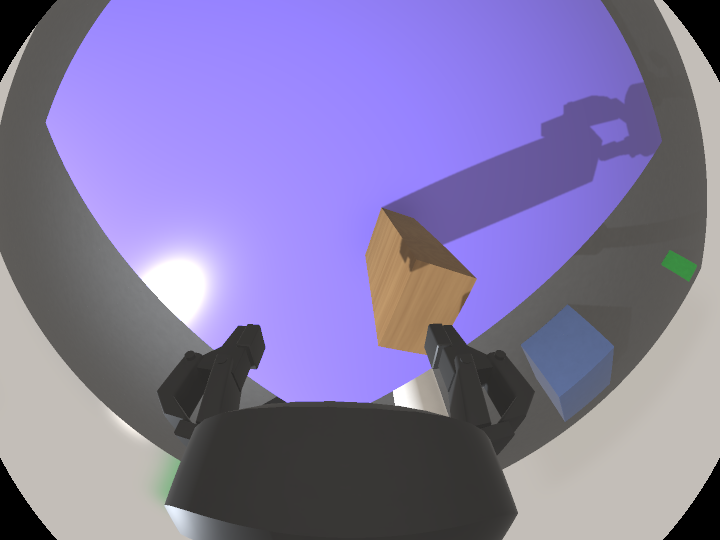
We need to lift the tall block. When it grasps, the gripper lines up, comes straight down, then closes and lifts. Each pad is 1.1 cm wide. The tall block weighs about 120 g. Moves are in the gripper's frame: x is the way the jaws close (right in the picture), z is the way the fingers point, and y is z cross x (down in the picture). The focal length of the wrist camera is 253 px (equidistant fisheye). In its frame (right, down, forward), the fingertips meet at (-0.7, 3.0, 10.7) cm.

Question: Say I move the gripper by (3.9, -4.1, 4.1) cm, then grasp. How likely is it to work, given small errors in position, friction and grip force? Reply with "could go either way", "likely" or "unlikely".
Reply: unlikely

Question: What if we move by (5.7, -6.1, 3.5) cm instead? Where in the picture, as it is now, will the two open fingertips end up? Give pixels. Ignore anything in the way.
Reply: (387, 184) and (515, 195)

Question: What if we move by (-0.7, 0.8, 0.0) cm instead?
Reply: (254, 349) and (409, 350)

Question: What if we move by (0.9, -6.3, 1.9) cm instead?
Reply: (278, 185) and (449, 187)

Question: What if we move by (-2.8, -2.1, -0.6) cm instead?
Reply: (193, 301) and (365, 305)
